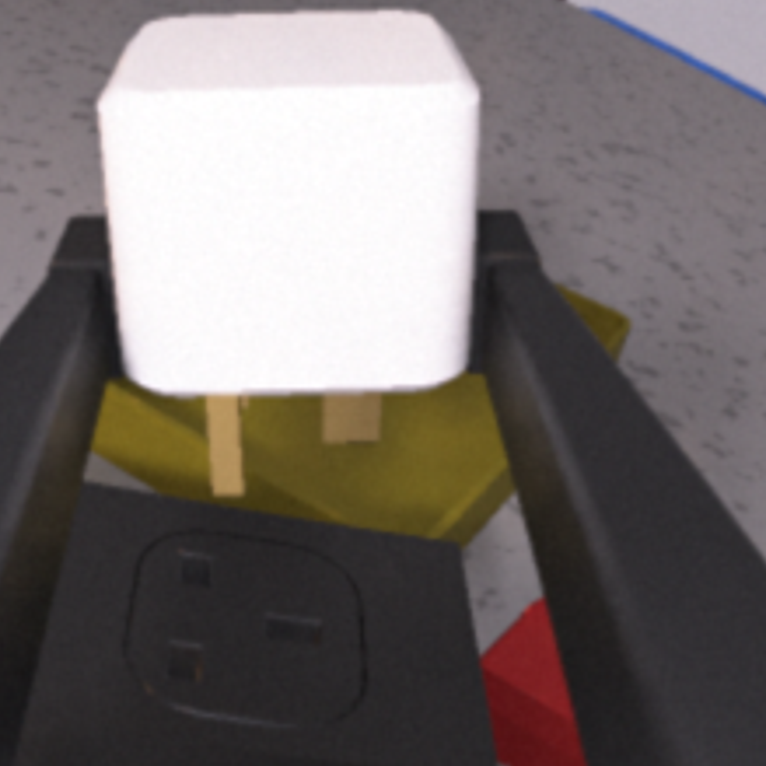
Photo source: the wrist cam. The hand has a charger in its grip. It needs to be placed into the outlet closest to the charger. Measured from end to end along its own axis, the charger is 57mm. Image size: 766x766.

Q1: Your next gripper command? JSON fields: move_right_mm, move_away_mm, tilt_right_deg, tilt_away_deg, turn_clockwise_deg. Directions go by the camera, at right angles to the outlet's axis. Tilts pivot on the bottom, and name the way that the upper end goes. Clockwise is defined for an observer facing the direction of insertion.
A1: {"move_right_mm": -0.3, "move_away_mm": 1.0, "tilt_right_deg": 13, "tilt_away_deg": 1, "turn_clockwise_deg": 0}
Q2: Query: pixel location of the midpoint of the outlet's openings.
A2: (248, 622)
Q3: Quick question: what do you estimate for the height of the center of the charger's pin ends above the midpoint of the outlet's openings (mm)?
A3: 38.3
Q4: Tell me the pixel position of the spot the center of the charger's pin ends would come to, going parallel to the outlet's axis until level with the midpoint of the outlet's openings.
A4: (249, 626)
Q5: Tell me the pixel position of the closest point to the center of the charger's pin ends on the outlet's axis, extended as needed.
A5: (297, 433)
